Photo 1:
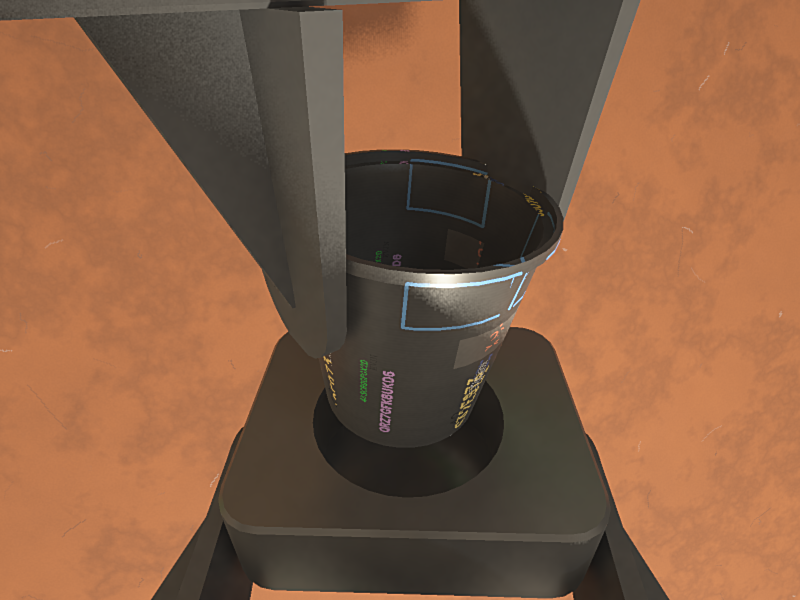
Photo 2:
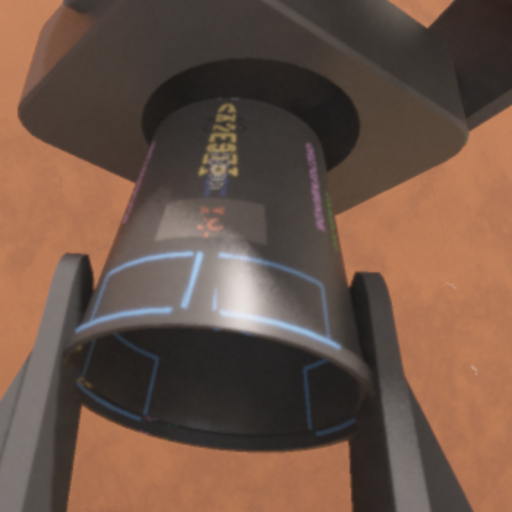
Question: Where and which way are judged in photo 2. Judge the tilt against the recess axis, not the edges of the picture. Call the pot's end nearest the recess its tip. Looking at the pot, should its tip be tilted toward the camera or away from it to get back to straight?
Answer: toward
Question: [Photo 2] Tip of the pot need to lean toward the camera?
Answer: Yes
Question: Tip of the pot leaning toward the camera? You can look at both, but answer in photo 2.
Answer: No
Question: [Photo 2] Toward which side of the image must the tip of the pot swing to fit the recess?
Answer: Left
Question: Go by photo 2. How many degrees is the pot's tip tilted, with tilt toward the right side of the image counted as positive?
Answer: 3°
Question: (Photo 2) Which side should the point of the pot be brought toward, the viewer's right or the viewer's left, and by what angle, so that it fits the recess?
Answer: The viewer's left, 3°
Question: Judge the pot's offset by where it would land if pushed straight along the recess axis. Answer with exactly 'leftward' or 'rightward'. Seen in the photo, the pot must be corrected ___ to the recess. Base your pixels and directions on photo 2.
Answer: rightward
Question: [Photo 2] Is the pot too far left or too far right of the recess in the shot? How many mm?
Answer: Left, 2.1 mm
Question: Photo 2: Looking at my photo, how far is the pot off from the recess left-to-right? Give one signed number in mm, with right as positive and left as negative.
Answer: -2.1 mm
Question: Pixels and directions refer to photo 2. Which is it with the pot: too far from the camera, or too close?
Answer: Too far from the camera, 5.1 mm.
